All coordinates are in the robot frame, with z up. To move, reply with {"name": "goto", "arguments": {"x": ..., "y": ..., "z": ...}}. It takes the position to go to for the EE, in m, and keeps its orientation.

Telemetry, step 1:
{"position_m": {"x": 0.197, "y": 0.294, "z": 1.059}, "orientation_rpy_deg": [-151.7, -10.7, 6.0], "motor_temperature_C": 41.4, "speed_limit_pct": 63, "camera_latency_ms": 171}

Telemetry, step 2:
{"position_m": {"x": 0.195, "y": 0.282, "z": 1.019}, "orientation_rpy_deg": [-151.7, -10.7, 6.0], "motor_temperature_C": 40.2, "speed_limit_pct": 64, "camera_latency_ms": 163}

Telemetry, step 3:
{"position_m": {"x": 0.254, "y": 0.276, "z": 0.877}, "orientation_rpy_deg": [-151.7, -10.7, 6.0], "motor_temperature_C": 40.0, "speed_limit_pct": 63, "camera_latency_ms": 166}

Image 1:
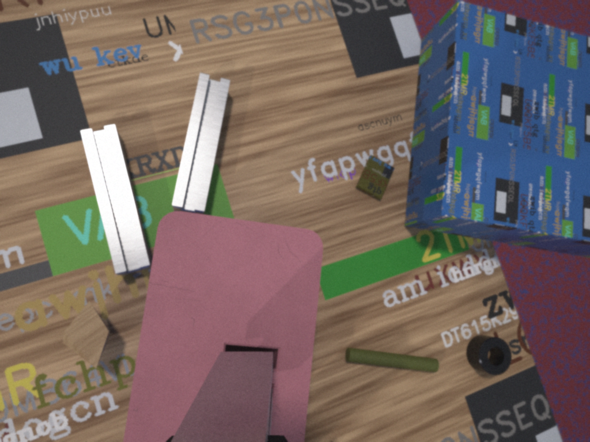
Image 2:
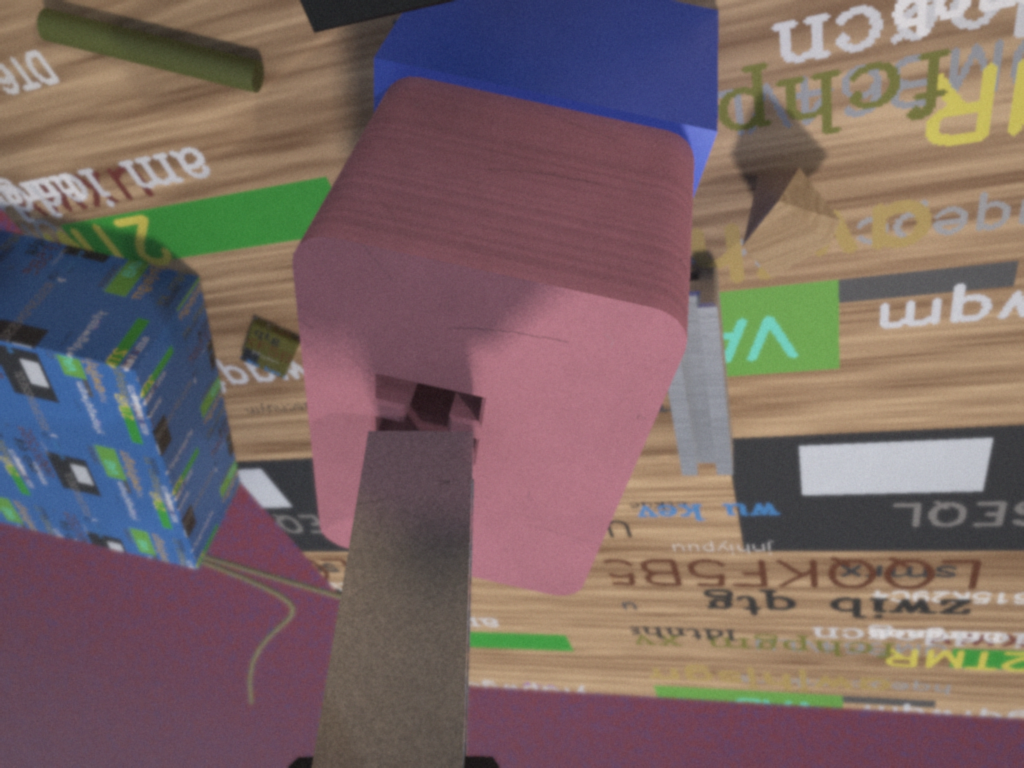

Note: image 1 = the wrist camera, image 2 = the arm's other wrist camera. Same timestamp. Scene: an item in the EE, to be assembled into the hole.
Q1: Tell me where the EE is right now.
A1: {"x": 0.254, "y": 0.276, "z": 0.877}
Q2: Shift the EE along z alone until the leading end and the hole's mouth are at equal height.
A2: {"name": "goto", "arguments": {"x": 0.254, "y": 0.276, "z": 0.868}}
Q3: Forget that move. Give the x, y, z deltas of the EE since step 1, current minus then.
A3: {"x": 0.057, "y": -0.018, "z": -0.182}
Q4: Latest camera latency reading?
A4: 166 ms
